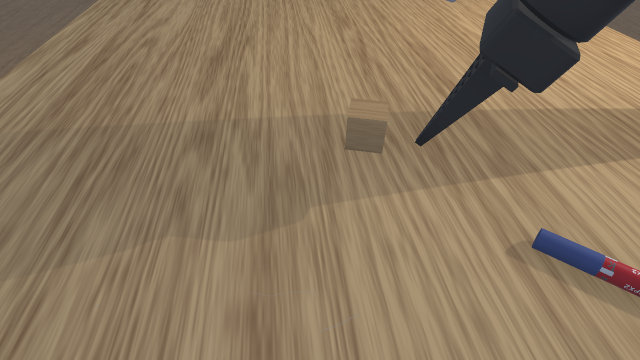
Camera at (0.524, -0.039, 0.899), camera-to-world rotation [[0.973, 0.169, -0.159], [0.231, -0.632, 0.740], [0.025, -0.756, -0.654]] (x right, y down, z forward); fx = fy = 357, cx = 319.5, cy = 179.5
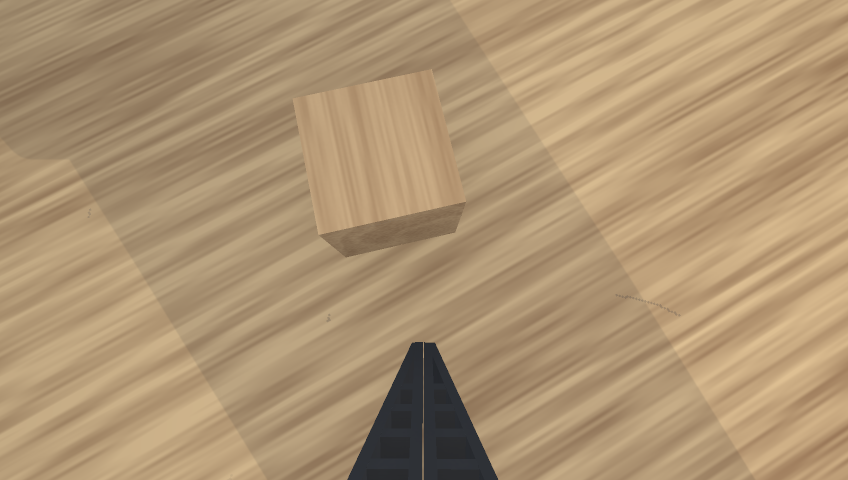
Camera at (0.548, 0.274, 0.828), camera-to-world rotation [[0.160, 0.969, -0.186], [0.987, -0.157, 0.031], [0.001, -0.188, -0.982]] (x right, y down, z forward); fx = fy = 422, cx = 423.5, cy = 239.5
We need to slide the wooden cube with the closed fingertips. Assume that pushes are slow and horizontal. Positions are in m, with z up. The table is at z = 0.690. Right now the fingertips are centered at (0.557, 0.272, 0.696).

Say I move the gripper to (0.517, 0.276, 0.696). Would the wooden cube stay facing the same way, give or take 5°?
No.
